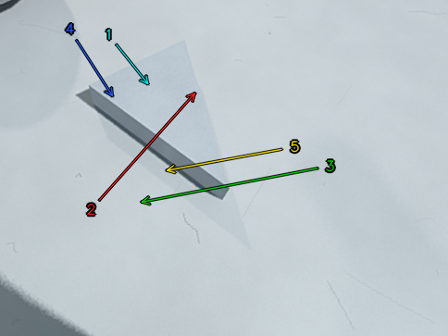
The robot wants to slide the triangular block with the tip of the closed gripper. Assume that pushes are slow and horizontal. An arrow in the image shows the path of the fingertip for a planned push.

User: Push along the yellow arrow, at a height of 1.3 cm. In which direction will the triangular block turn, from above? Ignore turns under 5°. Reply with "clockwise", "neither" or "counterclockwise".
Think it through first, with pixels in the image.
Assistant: The push goes from (281, 149) to (167, 170).
In the image, it goes mostly left.
The center of mass is at (164, 108). Projected to the push's height, it's at (164, 103).
The push's line passes below the center of mass.
Pushing left, below the center of mass, turns it clockwise.
Answer: clockwise
